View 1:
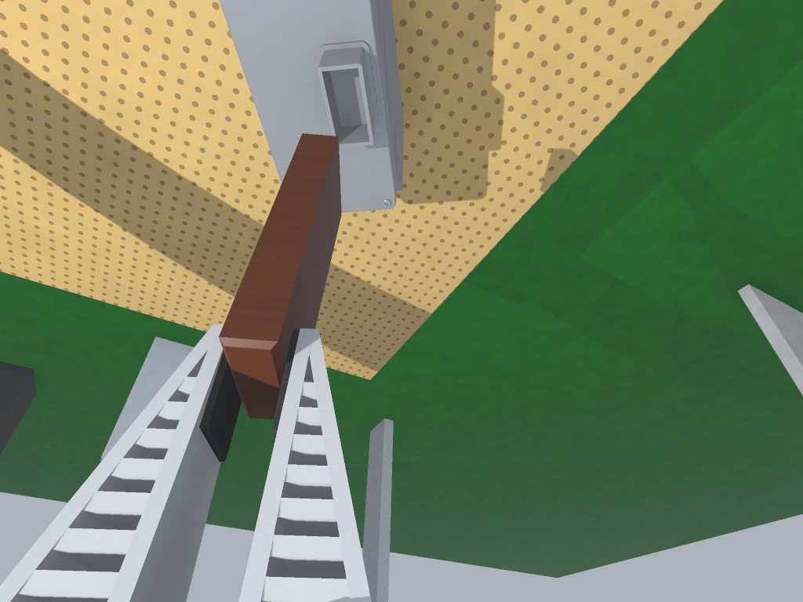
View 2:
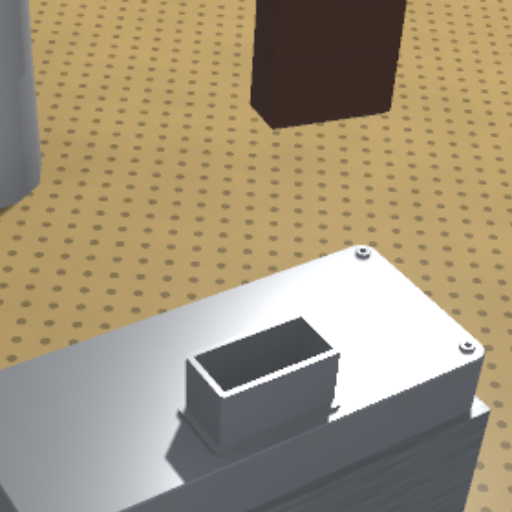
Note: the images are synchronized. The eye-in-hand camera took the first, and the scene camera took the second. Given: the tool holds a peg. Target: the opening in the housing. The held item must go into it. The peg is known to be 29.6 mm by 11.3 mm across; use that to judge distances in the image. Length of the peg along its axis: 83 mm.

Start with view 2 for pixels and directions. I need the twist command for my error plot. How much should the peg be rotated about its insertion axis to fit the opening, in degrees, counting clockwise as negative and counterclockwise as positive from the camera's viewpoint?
9°
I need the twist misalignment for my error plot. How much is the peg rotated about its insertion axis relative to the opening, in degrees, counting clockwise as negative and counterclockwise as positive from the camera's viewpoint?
-9°
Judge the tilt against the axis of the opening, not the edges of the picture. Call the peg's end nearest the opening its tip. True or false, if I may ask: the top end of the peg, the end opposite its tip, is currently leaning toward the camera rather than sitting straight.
False
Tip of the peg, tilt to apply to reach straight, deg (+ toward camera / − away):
-3°
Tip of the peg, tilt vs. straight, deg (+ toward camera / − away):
3°
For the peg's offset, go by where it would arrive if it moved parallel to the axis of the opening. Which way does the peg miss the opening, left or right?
right
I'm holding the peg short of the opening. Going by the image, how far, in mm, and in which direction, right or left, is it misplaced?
8.5 mm, right
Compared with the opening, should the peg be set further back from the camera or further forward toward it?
Further forward
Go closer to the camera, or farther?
Closer.
